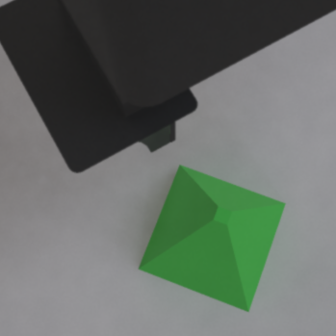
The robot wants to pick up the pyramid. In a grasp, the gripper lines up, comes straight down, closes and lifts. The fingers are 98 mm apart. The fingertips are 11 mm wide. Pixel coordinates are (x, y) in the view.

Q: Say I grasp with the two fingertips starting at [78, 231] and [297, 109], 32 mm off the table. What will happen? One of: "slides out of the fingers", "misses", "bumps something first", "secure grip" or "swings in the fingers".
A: misses
